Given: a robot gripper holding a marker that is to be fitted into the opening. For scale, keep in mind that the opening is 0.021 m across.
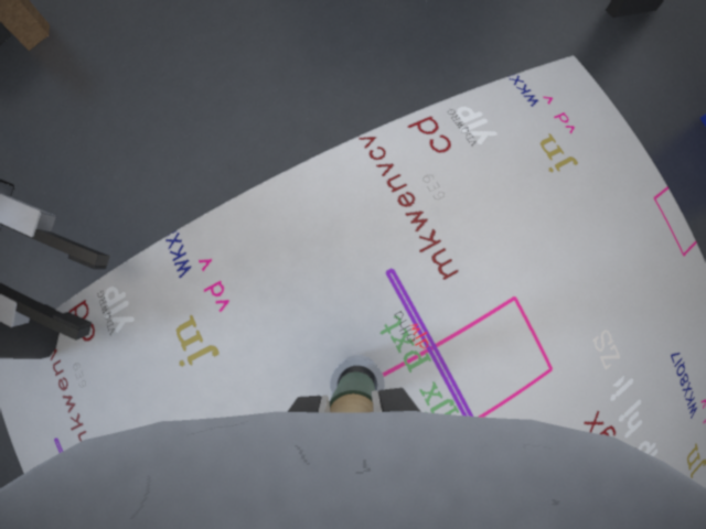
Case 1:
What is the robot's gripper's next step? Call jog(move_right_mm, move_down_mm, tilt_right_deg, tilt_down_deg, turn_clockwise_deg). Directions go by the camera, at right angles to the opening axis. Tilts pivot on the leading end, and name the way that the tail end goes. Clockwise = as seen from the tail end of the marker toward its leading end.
jog(0.4, -0.4, 0, 0, 0)
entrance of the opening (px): [357, 385]
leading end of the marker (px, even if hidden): [356, 387]
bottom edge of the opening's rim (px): [357, 404]
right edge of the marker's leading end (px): [371, 387]
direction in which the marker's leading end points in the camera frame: [0.02, 0.21, 0.98]
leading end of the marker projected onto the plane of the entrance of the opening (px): [356, 386]
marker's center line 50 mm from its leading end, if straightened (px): [354, 403]
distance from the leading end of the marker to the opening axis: 0.6 mm
